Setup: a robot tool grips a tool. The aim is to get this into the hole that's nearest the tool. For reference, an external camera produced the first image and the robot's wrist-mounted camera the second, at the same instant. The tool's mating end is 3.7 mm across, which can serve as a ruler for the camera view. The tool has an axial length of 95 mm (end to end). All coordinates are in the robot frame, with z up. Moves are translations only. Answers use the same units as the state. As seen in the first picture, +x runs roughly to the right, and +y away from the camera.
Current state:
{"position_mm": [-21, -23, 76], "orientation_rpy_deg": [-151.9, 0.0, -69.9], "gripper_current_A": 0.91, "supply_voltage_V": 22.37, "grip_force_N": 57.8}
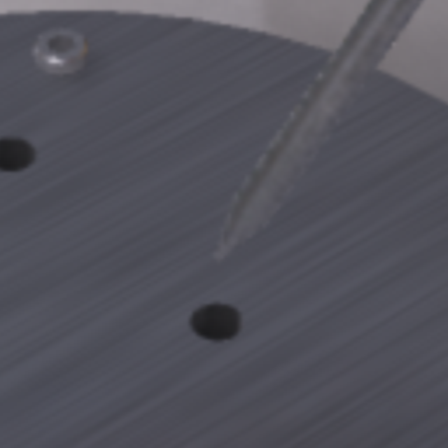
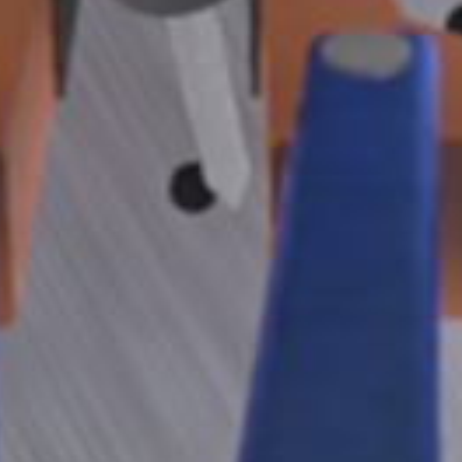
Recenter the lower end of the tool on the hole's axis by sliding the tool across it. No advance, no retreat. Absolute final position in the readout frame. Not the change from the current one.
[-21, -19, 76]
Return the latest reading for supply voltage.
22.37 V
